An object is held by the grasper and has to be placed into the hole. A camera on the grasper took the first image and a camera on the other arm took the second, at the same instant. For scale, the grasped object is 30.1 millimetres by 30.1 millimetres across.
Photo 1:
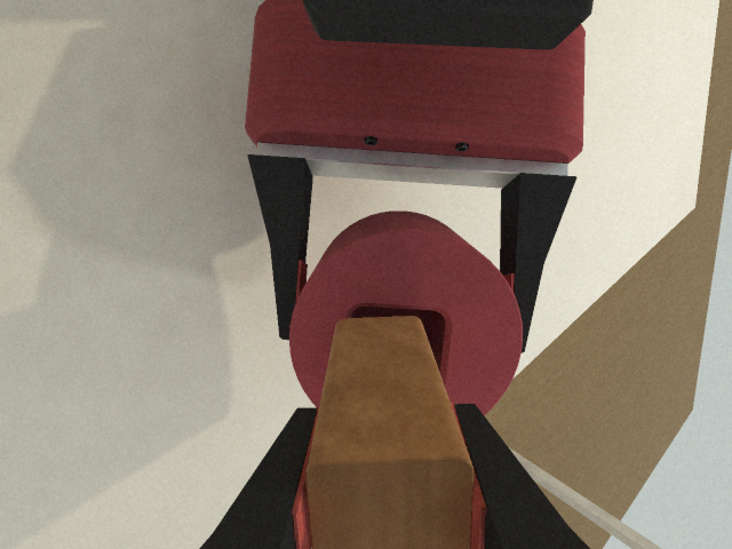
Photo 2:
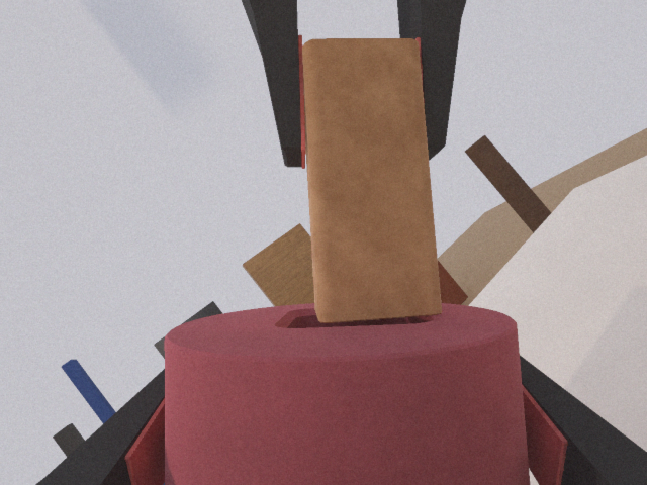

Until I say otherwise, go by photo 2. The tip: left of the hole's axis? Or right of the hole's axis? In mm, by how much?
5 mm right
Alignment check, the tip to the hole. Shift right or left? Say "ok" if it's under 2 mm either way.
Left
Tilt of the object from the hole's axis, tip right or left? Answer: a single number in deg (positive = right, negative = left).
1
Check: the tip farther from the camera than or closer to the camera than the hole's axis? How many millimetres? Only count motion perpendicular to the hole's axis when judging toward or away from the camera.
1 mm farther
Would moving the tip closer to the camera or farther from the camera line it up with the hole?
Closer
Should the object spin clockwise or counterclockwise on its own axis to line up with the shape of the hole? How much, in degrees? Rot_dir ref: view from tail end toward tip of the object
6° clockwise
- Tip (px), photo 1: (379, 356)
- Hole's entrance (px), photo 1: (395, 355)
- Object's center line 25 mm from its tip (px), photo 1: (382, 396)
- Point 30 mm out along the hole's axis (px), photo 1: (400, 404)
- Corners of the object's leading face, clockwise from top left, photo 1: (334, 318), (422, 315), (422, 392), (339, 395)
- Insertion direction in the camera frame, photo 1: [0.00, -0.26, 0.97]
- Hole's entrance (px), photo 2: (351, 314)
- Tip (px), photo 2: (371, 311)
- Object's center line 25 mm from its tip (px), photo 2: (365, 221)
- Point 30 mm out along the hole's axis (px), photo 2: (346, 205)
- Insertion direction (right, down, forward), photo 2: [0.04, 1.00, -0.08]
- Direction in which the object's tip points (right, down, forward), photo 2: [0.06, 0.99, -0.08]
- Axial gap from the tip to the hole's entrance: 0 mm
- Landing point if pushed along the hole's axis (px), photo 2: (371, 313)
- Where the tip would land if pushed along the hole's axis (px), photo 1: (379, 355)
